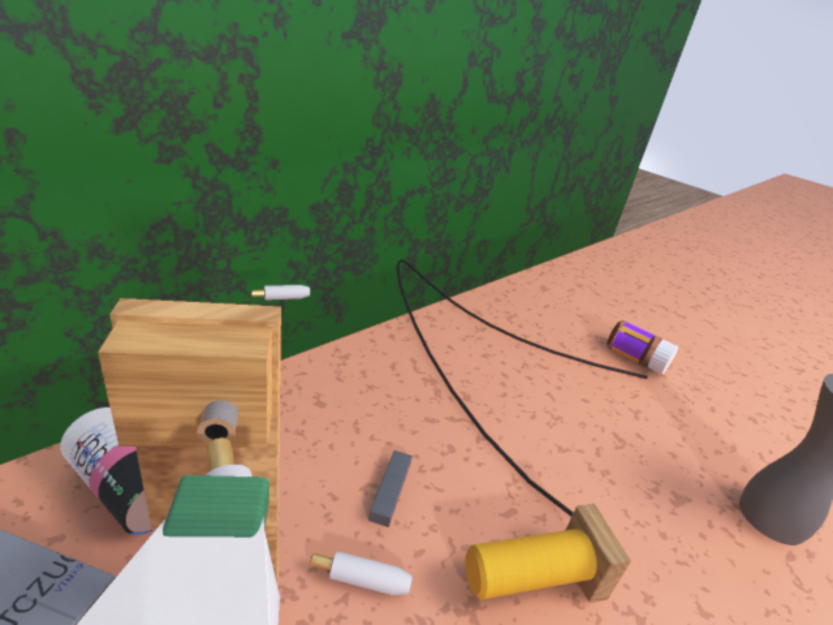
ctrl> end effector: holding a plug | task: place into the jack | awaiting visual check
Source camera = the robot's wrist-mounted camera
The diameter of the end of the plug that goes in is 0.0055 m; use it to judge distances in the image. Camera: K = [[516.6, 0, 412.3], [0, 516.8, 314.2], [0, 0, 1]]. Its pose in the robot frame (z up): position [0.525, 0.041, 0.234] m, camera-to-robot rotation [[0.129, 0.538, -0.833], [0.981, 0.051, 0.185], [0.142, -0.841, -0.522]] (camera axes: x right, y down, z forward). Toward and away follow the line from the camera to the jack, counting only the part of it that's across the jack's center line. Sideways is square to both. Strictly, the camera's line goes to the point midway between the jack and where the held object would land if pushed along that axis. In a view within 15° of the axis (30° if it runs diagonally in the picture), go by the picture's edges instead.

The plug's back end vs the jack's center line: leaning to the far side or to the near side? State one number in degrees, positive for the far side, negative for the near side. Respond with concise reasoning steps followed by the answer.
Leading end at x=218, y=442
10 mm back along its center line: x=224, y=476
If it were straight, that would be at x=210, y=475
The difference has a component of 1.8 px to the far side
At about 2.94 px/mm, that's 1.8 / 2.94 = 0.6 mm
Its back end leans asin(0.6 / 10) = 3° that way, so its leading end points to the near side
Answer: 3
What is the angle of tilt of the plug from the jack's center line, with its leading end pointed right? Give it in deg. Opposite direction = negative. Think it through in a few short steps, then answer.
Leading end at x=218, y=442
10 mm back along its center line: x=224, y=476
If it were straight, that would be at x=210, y=475
The difference has a component of 14.5 px right
At about 4.48 px/mm, that's 14.5 / 4.48 = 3.2 mm
Its back end leans asin(3.2 / 10) = 19° that way, so its leading end points left
Answer: -19
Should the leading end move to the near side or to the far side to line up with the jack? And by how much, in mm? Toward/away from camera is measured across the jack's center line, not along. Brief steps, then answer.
Leading end at x=218, y=442, jack at x=216, y=432
Gap along the axis ≈ 3.1 mm
Pushed straight in, it lands at x=220, y=433
Its miss has a component of 0.9 px to the far side
Scale that way ≈ 2.87 px/mm
Offset = 0.9 / 2.87 = 0.3 mm
Answer: 0.3 mm to the near side
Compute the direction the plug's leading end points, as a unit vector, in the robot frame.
[-0.94, -0.30, 0.13]
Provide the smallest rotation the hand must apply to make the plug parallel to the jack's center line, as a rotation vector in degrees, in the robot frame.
[0, -8, -18]
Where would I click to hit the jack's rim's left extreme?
x=204, y=430
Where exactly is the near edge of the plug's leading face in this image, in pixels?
x=219, y=437
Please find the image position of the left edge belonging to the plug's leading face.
x=210, y=443
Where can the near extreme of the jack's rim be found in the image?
x=218, y=424
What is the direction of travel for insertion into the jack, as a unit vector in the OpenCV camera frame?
[-0.13, -0.54, 0.83]
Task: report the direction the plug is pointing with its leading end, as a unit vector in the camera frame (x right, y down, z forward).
[-0.40, -0.63, 0.66]
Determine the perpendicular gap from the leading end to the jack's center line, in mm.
1.1
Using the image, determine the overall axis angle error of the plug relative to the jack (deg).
19
